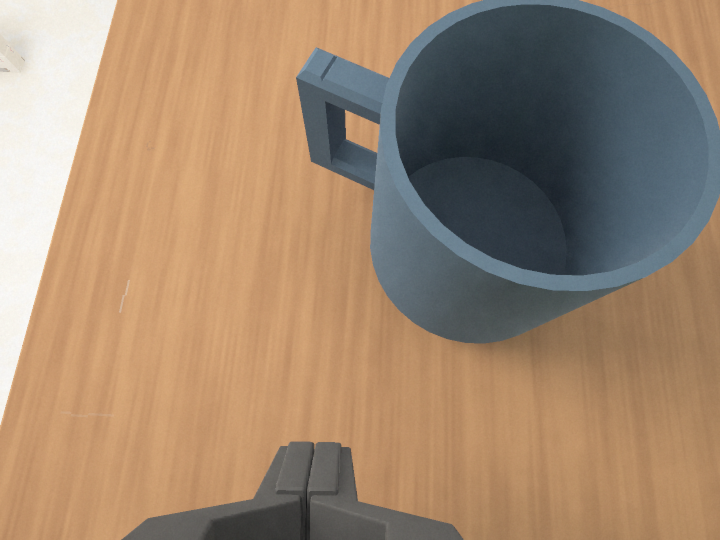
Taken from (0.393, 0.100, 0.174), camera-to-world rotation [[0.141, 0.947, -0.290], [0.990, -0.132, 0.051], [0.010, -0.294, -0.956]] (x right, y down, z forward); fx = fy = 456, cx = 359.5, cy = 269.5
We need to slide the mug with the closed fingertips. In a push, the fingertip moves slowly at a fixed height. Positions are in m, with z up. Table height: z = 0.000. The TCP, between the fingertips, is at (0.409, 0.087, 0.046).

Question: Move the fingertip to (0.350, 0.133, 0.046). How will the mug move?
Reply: It slides along with almost no turn.

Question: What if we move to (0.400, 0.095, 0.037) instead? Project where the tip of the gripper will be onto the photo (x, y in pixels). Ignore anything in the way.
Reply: (340, 438)

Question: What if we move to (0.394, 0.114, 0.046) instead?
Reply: (408, 406)
